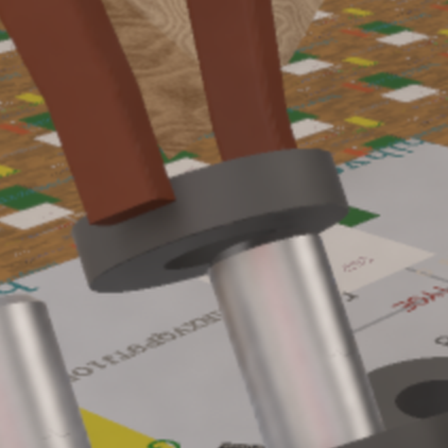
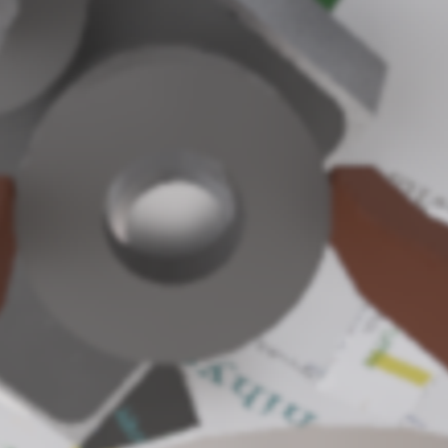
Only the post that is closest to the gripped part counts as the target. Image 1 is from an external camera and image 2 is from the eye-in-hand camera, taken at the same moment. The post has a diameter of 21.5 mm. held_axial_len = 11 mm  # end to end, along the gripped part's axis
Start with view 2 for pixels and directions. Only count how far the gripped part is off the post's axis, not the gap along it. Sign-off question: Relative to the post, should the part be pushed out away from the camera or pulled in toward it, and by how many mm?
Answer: Out away from the camera, 7.2 mm
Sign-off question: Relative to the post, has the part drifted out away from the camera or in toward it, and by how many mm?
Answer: In toward the camera, 7.2 mm
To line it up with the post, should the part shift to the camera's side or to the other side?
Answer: the other side
